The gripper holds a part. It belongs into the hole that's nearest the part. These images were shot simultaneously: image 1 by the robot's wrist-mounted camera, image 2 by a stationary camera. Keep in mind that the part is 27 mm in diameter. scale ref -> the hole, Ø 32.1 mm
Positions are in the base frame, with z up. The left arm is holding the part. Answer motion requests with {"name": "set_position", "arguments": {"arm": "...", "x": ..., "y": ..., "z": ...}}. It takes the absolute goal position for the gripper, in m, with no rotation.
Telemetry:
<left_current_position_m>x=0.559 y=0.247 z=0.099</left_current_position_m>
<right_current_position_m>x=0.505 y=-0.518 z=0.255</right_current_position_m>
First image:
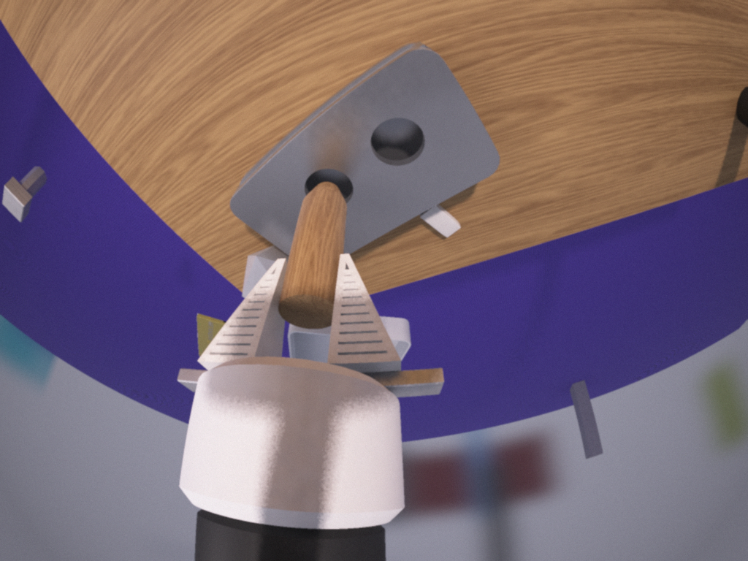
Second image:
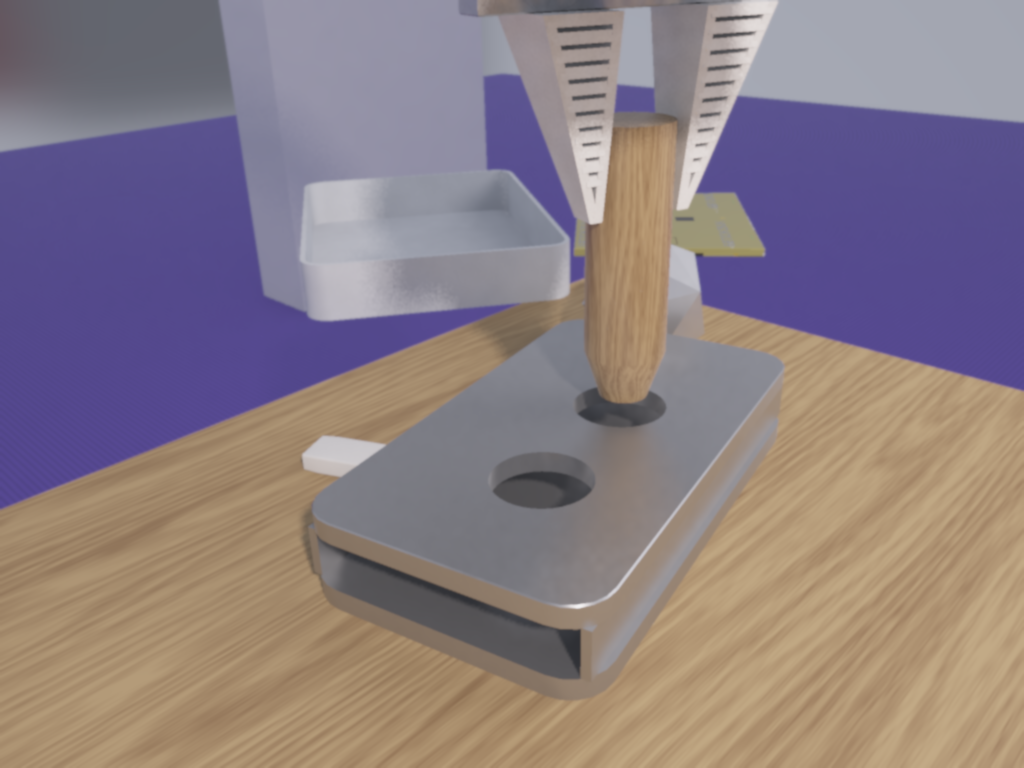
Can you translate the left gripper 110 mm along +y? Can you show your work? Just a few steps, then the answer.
Now at x=0.559 y=0.247 z=0.099
Move by x=0.000 y=0.110 z=0.000
x: 0.559 + 0.000 = 0.559
y: 0.247 + 0.110 = 0.357
z: 0.099 + 0.000 = 0.099
Final answer: {"name": "set_position", "arguments": {"arm": "left", "x": 0.559, "y": 0.357, "z": 0.099}}
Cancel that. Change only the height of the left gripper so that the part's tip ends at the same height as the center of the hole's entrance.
{"name": "set_position", "arguments": {"arm": "left", "x": 0.559, "y": 0.247, "z": 0.093}}
